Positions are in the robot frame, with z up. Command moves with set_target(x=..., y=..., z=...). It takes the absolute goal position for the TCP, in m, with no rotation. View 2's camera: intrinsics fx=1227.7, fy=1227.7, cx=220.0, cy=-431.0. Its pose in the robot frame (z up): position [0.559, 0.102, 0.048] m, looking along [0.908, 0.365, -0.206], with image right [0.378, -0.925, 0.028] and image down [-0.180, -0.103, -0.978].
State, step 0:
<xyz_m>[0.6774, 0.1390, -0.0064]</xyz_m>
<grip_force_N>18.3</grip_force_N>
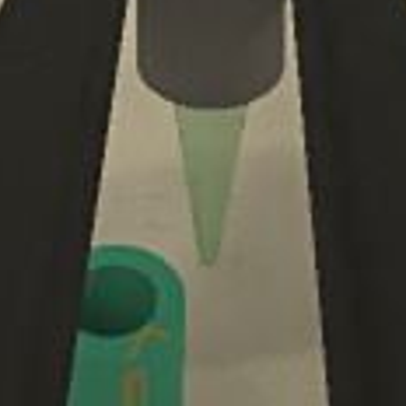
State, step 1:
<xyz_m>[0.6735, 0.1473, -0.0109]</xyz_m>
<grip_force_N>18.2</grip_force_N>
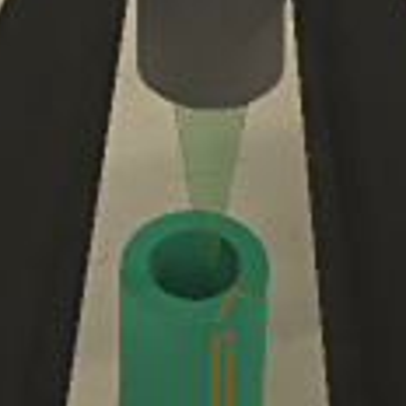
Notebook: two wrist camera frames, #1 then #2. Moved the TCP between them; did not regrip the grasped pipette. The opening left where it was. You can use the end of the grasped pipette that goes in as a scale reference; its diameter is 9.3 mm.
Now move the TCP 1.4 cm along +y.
set_target(x=0.6735, y=0.1613, z=-0.0109)
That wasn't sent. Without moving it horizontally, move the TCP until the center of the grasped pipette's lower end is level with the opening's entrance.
set_target(x=0.6735, y=0.1473, z=-0.0123)
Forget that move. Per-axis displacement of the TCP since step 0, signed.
[-0.0039, 0.0083, -0.0045]
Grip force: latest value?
18.2 N
